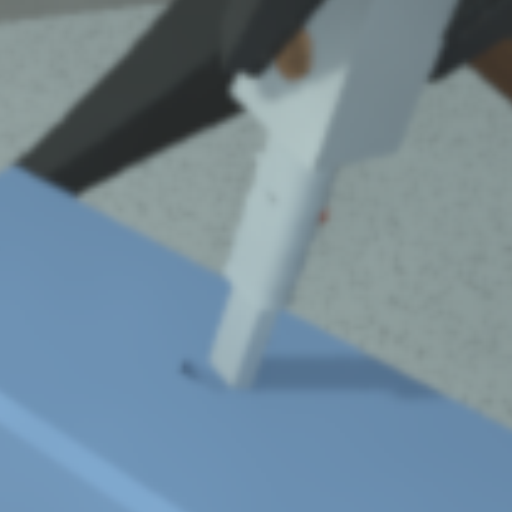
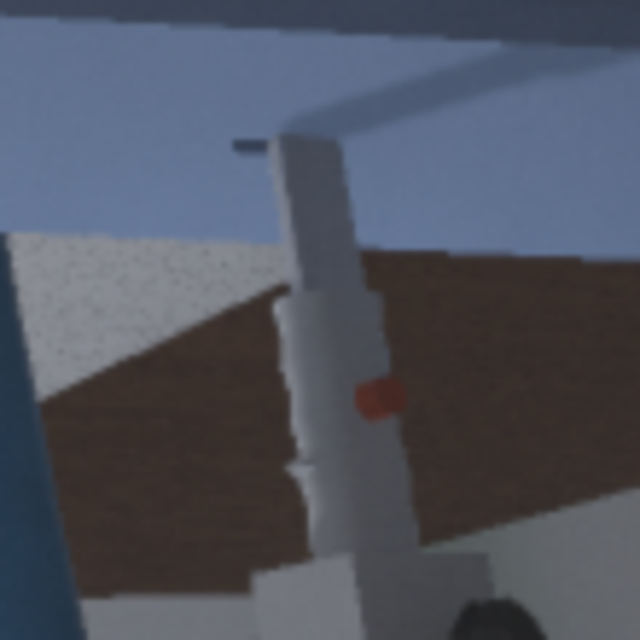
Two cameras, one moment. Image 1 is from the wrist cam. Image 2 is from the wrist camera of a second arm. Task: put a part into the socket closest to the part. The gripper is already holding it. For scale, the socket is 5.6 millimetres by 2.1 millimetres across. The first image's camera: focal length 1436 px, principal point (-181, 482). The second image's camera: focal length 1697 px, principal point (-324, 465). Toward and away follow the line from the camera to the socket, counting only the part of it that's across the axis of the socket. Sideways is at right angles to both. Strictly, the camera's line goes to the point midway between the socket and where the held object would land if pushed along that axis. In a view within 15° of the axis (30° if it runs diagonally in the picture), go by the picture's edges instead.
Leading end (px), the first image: (227, 371)
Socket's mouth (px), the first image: (204, 377)
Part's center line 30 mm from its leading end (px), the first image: (322, 96)
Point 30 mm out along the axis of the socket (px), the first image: (274, 82)
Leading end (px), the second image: (300, 141)
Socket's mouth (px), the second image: (269, 147)
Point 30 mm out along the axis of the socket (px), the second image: (306, 598)
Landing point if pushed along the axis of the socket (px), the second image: (299, 135)
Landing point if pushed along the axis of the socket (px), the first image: (227, 375)
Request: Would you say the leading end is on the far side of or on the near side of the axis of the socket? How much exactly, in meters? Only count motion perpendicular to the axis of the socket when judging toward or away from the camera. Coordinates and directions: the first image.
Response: Far side, 0.0010 m
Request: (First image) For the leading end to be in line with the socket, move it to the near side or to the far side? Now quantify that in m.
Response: Near side, 0.0010 m
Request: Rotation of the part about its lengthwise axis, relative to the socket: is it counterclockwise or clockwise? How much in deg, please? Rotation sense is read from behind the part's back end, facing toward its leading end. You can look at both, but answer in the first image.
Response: Unclear from this view: somewhere between 30.0° clockwise and 3.0° counterclockwise. I'd look again from closer, or from another side.
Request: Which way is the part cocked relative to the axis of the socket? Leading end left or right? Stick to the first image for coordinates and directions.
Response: Left
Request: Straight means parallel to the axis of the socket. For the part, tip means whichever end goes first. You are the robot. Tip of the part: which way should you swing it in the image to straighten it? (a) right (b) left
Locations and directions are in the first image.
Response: a
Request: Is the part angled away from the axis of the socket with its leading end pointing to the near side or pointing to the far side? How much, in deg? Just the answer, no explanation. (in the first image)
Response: Far side, 4.9°
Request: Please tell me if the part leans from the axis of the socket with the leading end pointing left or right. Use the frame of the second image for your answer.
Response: Left
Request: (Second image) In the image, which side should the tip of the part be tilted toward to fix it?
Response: Right
